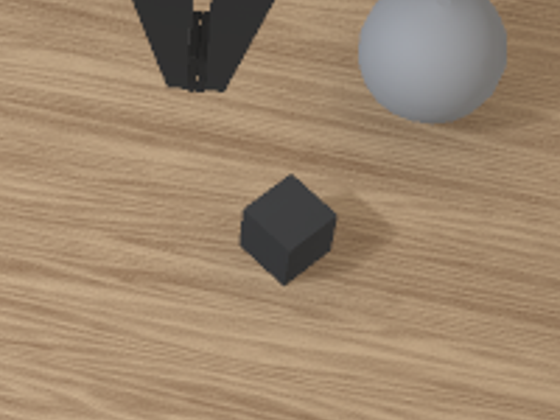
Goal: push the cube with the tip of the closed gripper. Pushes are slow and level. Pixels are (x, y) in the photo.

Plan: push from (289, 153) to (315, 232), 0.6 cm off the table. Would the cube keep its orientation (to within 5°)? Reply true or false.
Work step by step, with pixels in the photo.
In the photo, it goes mostly down.
The center of mass is at (287, 230). Projected to the push's height, it's at (286, 239).
The push's line passes right of the center of mass.
Pushing down, right of the center of mass, turns it clockwise.
Answer: false
